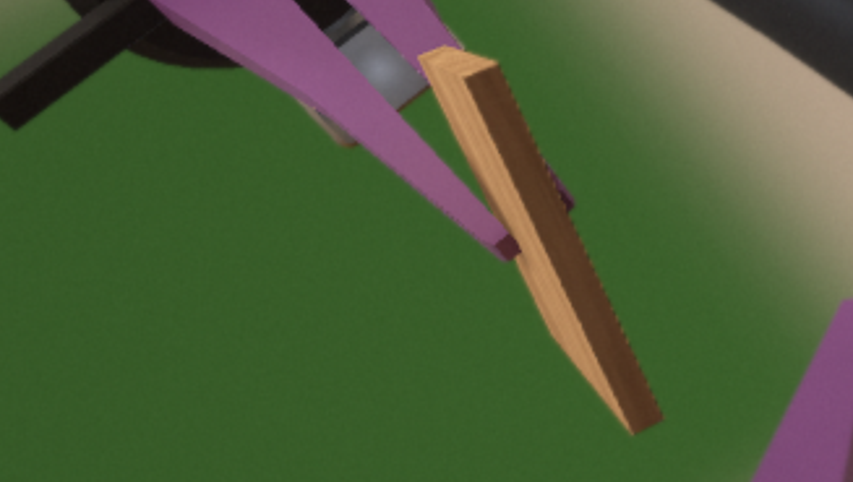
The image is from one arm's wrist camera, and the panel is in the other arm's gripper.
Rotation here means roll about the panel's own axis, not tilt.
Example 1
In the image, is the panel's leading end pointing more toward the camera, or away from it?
toward

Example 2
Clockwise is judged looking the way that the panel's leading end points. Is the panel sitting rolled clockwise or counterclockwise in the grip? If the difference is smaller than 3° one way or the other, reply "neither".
counterclockwise

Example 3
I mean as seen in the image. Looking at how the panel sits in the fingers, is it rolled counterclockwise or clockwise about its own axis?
clockwise

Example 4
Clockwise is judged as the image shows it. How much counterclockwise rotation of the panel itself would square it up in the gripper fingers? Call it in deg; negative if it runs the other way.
16.2

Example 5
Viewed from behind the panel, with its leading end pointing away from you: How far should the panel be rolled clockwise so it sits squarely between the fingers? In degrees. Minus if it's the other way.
16.2
